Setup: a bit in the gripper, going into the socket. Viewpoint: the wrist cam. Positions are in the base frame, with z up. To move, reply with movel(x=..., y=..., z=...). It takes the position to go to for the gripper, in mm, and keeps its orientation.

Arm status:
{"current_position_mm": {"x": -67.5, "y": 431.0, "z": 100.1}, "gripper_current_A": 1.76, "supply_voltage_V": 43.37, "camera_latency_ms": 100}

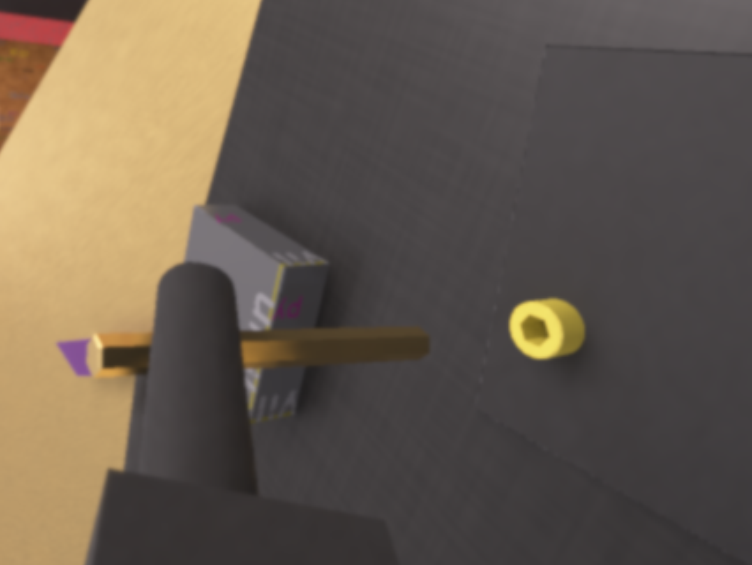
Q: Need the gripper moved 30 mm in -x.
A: movel(x=-97.5, y=431.0, z=100.1)
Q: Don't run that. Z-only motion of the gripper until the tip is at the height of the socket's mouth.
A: movel(x=-67.5, y=431.0, z=65.3)
